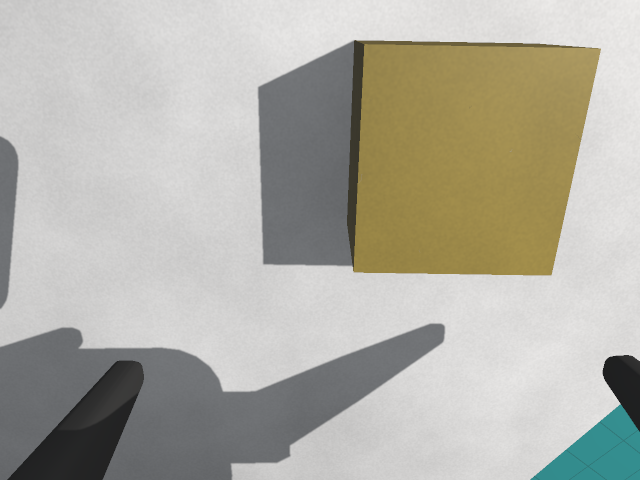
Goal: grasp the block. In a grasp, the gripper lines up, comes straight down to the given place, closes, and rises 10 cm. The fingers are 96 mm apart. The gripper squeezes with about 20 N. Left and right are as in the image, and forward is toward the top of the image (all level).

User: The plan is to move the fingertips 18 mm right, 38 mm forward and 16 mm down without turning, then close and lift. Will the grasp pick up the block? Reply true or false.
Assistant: true
